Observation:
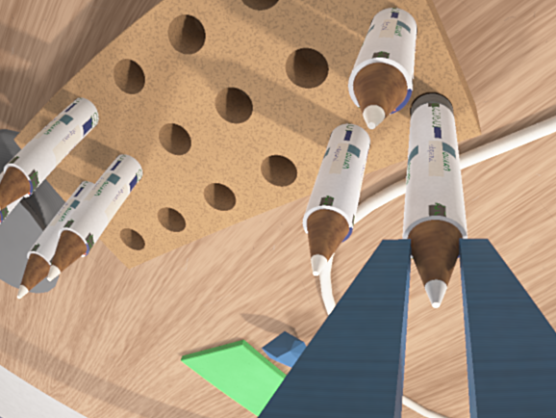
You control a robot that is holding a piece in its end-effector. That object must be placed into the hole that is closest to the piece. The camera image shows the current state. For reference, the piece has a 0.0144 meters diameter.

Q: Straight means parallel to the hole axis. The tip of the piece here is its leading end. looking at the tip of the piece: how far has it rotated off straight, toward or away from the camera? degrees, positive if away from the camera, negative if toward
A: +2°
